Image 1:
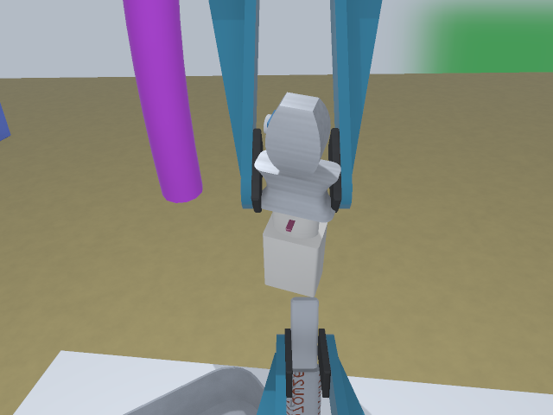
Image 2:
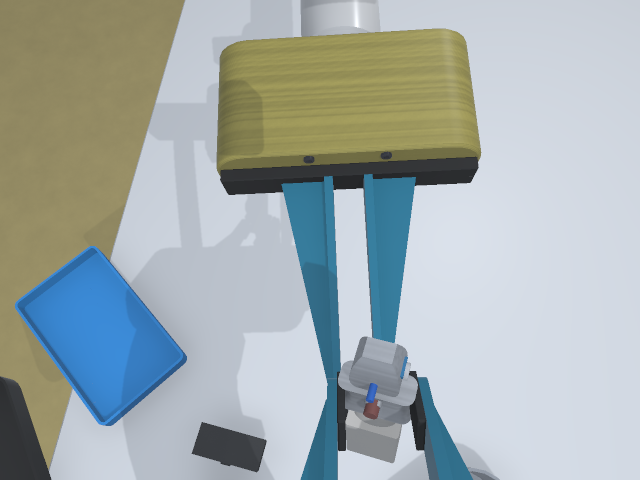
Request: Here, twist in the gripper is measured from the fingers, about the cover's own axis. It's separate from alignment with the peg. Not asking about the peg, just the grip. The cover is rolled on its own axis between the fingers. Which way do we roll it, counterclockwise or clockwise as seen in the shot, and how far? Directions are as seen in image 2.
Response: Counterclockwise, 17°
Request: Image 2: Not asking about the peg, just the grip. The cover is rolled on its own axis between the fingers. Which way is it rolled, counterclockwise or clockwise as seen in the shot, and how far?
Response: Clockwise, 17°
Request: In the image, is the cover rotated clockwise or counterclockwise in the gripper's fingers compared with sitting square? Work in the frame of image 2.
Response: clockwise
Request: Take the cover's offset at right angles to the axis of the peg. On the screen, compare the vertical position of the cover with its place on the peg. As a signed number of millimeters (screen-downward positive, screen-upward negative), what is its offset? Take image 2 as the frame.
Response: -3.3 mm
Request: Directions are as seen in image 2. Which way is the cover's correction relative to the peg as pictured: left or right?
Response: Left
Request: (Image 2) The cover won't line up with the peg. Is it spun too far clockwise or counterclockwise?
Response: It's spun 18° too far clockwise.
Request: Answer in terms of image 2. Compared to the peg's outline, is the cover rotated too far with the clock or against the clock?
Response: with
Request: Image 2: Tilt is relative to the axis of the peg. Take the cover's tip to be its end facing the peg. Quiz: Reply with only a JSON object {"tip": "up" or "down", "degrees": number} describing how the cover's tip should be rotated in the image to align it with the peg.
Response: {"tip": "up", "degrees": 31}
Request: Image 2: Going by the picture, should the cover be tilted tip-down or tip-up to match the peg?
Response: tip-up
